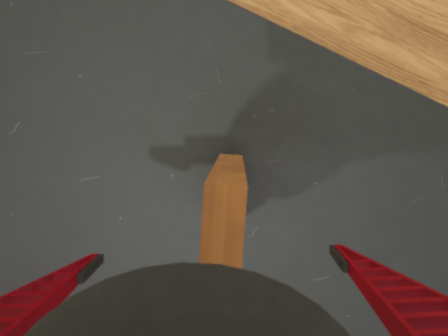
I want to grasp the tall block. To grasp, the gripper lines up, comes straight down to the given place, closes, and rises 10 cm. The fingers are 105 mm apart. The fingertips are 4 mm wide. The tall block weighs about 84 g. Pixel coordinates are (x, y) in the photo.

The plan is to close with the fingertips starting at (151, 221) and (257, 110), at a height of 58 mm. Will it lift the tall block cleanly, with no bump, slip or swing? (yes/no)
no
